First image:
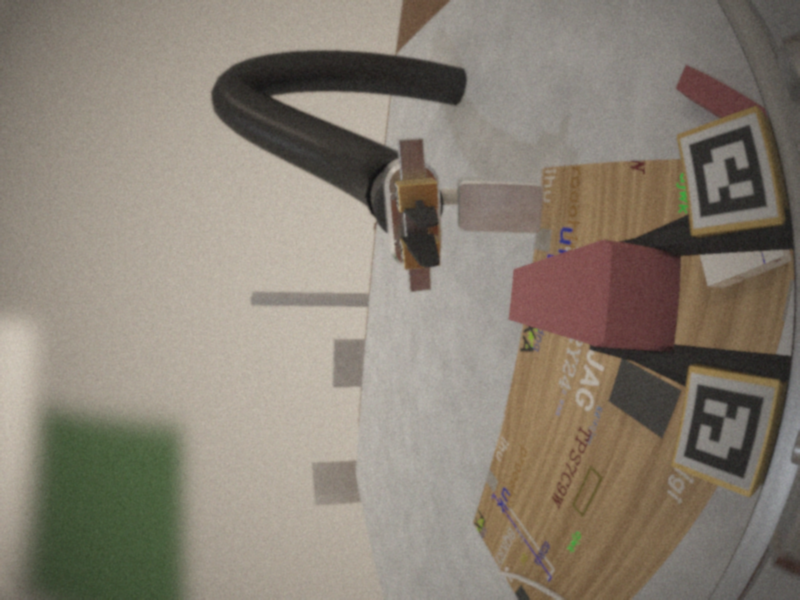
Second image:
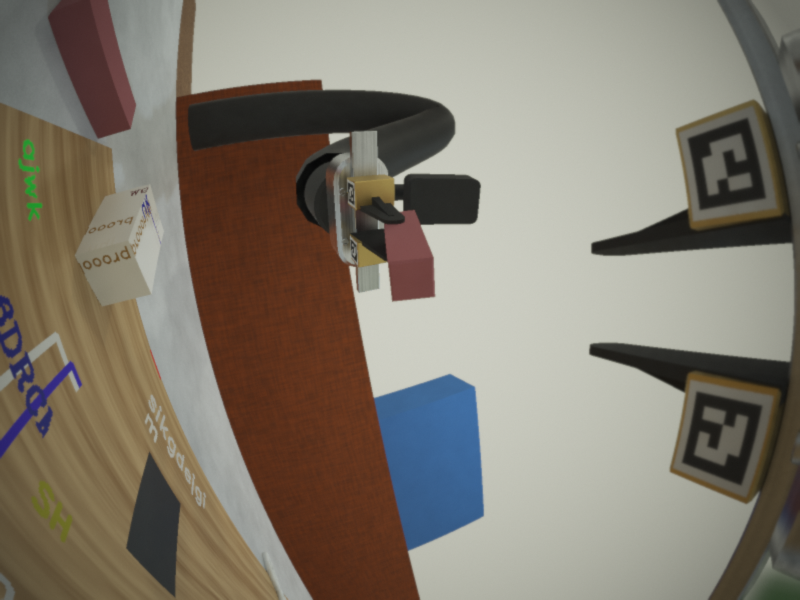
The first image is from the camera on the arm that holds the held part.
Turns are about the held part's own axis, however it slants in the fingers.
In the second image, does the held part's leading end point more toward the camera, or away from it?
Toward
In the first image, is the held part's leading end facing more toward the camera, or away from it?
Away
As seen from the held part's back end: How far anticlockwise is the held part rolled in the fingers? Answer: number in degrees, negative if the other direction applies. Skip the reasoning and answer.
-5
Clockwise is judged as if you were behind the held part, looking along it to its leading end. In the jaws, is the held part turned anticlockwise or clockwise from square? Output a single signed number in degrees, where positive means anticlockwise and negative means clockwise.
-5
